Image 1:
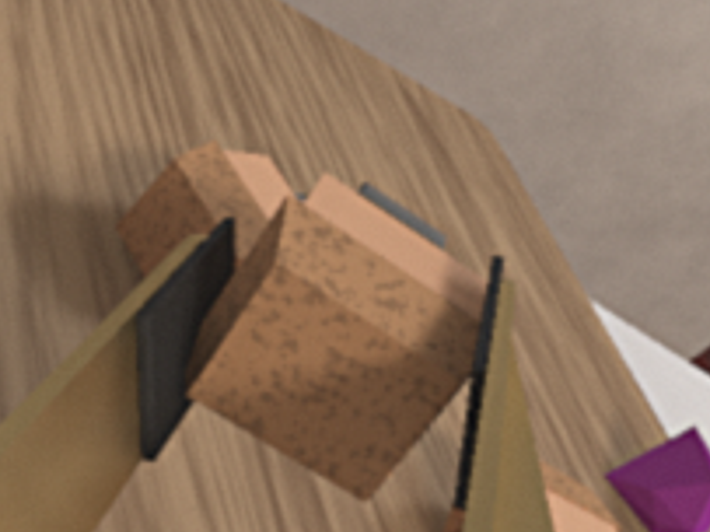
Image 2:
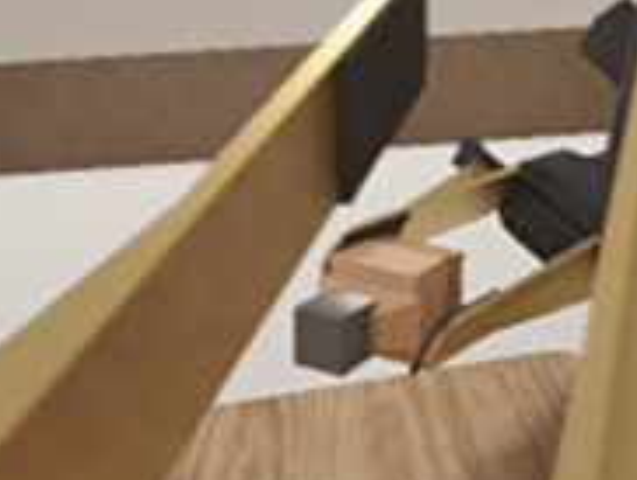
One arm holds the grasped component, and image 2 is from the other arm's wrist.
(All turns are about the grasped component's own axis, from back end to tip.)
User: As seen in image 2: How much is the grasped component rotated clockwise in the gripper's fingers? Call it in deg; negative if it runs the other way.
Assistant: -28
